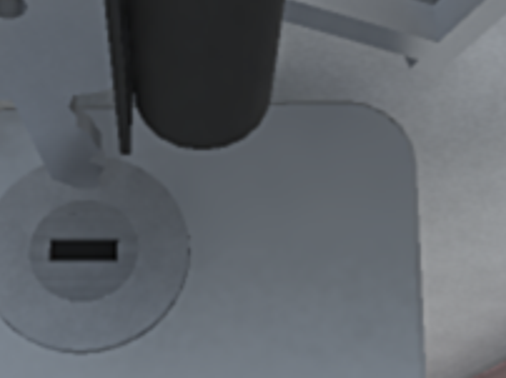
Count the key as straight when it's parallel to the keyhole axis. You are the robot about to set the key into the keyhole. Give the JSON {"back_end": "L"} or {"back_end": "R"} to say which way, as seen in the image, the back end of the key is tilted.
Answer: {"back_end": "L"}

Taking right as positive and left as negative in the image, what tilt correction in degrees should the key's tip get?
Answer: -5°

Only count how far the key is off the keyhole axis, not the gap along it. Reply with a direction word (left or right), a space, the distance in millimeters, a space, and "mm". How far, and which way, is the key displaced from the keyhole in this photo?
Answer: right 3 mm

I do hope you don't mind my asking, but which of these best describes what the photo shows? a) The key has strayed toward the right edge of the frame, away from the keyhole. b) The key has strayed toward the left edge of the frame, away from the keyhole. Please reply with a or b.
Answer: a

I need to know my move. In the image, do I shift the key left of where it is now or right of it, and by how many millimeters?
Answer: Left of it, 3 mm

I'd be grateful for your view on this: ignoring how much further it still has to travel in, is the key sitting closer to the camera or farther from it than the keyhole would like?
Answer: farther

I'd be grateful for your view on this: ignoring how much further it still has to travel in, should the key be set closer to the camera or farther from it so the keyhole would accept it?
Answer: closer
